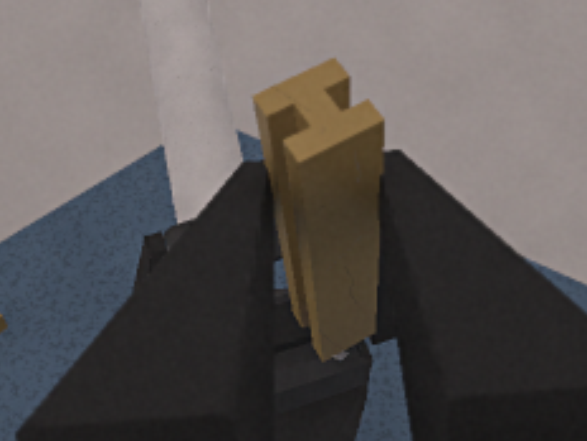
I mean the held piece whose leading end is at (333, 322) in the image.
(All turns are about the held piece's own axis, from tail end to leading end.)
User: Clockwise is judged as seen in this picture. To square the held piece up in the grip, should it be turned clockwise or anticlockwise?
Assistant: Clockwise

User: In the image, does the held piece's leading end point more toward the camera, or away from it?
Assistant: Away

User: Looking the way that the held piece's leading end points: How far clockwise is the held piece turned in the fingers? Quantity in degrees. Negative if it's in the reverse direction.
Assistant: -27

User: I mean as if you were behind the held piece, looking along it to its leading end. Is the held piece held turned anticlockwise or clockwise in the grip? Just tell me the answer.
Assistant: Anticlockwise

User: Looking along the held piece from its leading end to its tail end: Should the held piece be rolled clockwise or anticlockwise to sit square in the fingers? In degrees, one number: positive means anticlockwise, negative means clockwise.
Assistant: +27
